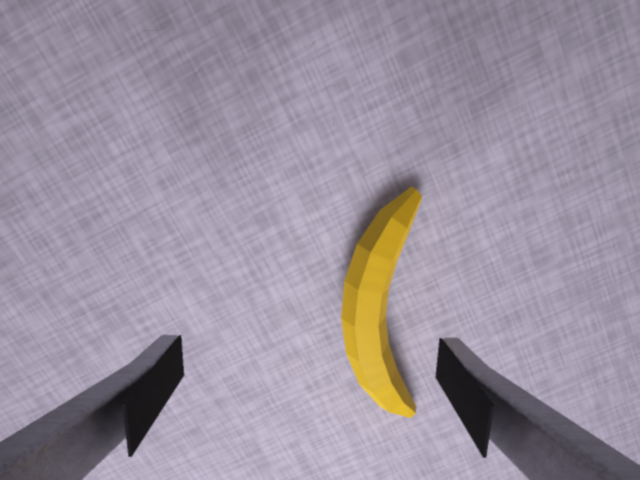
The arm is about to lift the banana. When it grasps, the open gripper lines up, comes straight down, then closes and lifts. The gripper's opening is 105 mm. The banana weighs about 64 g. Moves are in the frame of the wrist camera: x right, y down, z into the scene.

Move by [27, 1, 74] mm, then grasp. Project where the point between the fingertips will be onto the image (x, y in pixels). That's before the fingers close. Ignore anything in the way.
[355, 315]

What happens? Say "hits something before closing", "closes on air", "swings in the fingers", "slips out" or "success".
success

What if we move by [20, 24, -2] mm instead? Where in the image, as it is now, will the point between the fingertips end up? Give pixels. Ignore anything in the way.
[360, 418]

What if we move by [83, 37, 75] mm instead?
[442, 371]
